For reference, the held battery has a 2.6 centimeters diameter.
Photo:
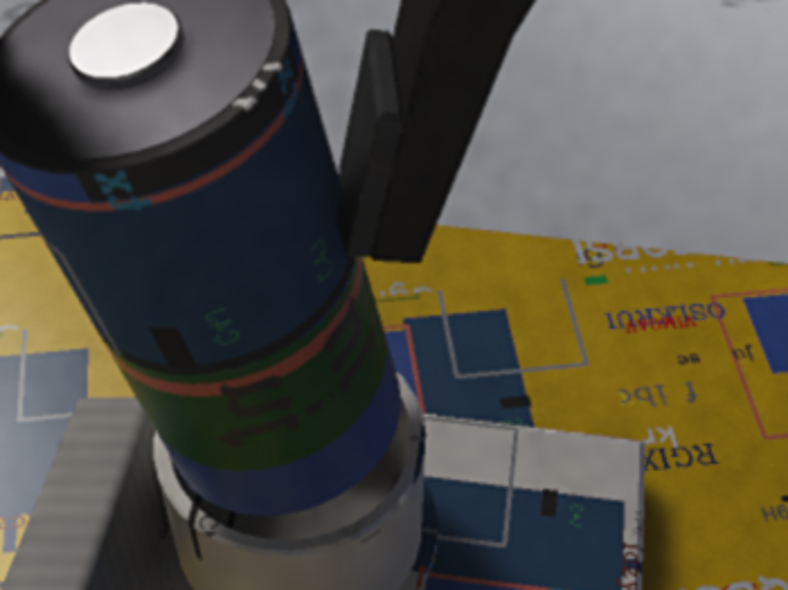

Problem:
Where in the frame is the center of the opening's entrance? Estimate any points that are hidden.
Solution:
(290, 434)

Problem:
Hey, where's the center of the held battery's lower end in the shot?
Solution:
(285, 414)

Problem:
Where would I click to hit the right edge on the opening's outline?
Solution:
(410, 422)

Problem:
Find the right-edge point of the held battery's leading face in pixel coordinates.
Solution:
(400, 389)

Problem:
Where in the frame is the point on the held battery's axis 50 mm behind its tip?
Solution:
(129, 52)

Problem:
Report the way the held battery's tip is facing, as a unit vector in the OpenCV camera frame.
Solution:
[0.18, 0.59, 0.79]

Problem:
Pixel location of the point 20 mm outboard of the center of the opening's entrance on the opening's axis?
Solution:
(279, 318)

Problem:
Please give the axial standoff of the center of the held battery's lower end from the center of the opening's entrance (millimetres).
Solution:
3.5 mm

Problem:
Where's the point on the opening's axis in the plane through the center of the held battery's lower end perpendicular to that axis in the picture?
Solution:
(288, 416)

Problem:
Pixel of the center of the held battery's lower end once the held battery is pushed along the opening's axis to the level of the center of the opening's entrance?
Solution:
(287, 432)

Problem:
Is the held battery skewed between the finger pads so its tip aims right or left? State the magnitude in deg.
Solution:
right, 21°

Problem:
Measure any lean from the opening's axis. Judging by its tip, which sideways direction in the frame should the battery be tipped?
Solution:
Left

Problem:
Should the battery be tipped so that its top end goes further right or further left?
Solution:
right

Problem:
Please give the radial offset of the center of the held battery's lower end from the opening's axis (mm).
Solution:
0.4 mm
